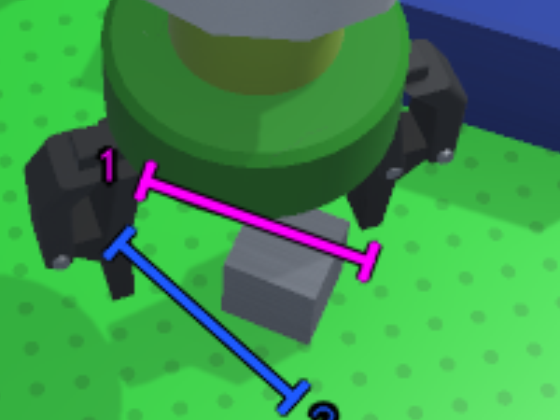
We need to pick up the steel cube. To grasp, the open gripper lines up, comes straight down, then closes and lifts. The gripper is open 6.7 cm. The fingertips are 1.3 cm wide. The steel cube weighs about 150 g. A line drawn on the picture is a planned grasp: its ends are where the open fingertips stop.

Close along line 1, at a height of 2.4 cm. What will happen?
It's held firmly, and lifts cleanly.
